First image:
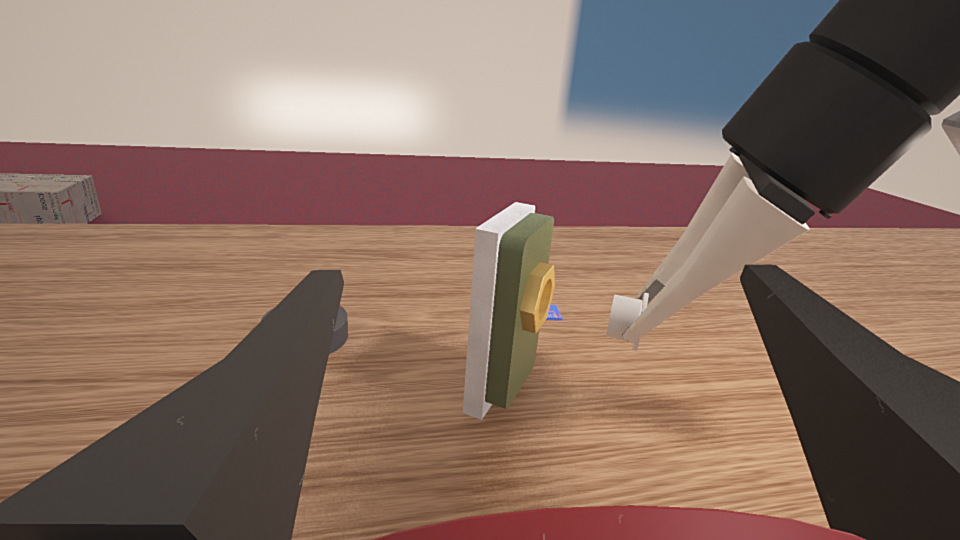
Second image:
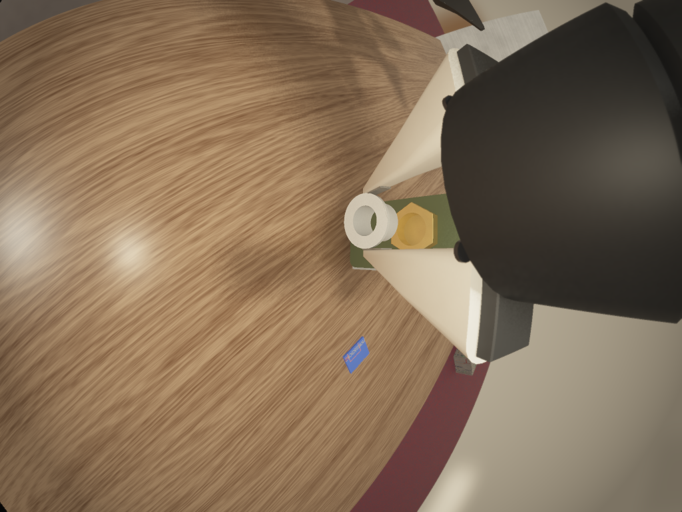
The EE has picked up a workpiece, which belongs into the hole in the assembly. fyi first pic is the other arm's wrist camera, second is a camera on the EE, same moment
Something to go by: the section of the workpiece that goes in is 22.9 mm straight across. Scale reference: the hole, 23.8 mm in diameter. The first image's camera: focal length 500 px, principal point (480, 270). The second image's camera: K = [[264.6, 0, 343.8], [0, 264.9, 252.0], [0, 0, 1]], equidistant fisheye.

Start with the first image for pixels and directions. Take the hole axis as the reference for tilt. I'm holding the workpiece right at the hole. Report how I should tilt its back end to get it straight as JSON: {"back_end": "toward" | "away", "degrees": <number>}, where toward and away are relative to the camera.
{"back_end": "toward", "degrees": 4}
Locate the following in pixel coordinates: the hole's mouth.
(545, 299)
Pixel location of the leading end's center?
(610, 315)
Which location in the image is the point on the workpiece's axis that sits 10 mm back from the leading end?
(629, 319)
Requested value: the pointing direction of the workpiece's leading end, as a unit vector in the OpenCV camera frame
[-0.94, -0.20, 0.28]
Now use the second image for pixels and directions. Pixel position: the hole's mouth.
(411, 229)
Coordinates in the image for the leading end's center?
(381, 222)
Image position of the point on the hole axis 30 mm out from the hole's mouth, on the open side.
(387, 223)
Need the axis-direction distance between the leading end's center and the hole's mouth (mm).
36 mm
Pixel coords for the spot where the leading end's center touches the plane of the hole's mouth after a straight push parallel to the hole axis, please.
(411, 229)
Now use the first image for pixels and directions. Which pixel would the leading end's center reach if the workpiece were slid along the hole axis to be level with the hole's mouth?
(545, 299)
